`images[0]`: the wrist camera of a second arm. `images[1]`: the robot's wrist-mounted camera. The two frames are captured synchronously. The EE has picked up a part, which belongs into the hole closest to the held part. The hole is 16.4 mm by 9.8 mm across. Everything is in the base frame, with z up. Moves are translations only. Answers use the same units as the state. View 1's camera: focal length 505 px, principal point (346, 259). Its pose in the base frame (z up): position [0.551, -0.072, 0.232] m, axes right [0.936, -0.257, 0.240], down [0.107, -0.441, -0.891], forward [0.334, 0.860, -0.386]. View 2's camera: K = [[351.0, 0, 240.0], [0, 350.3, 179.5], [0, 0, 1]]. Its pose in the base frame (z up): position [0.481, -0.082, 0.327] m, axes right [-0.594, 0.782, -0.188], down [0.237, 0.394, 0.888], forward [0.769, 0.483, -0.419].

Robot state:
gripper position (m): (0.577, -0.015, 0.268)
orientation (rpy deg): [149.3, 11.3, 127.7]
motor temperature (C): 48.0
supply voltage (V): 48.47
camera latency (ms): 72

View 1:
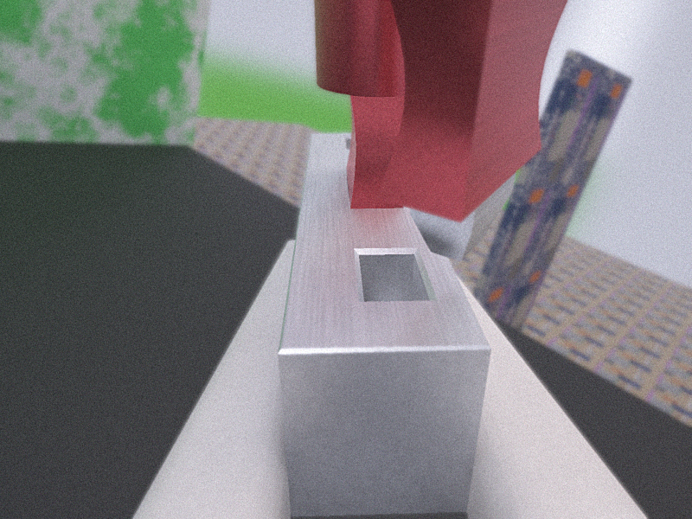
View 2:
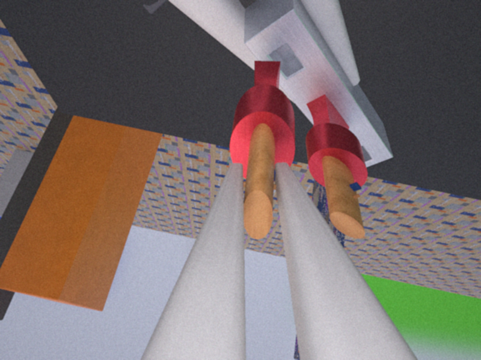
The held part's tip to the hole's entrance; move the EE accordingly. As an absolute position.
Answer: (0.570, -0.010, 0.260)
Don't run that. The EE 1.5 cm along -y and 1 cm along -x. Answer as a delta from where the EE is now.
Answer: (-0.010, -0.015, 0.000)
